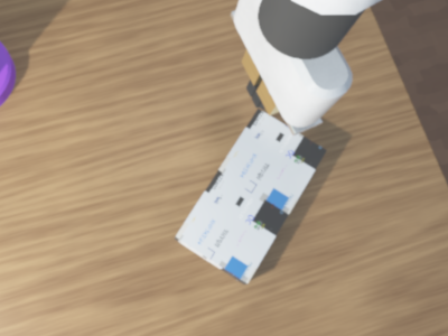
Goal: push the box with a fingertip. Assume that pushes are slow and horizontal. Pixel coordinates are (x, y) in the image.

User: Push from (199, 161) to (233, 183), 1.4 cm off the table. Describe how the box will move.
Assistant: It slides along with almost no turn.
